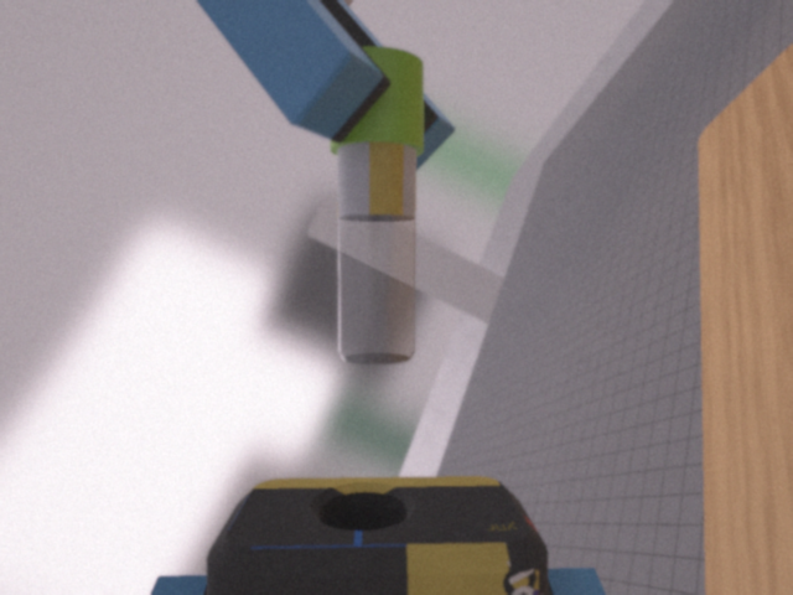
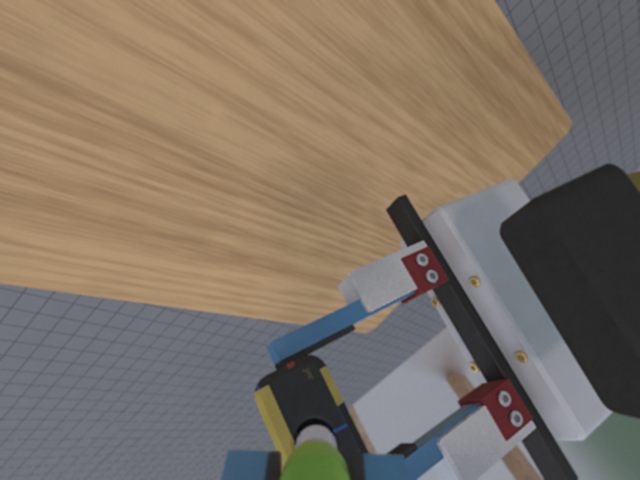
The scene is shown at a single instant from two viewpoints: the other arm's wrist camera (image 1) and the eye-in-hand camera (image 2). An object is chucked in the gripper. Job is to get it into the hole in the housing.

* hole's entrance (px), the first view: (363, 504)
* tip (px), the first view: (377, 358)
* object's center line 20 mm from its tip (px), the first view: (377, 214)
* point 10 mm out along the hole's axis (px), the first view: (363, 436)
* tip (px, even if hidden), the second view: (316, 446)
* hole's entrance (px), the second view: (314, 441)
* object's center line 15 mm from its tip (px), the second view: (315, 460)
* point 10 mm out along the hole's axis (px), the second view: (314, 448)
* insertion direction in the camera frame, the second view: [0.00, 0.28, 0.96]
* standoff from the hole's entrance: 21.7 mm
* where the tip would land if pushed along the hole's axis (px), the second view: (316, 432)
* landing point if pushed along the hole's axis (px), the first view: (377, 509)
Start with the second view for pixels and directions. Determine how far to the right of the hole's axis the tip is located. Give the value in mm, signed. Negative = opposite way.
0.6
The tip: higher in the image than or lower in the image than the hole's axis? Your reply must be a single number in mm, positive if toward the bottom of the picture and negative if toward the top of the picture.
-2.6
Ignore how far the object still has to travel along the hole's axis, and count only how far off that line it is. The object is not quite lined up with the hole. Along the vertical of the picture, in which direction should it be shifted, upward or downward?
Downward
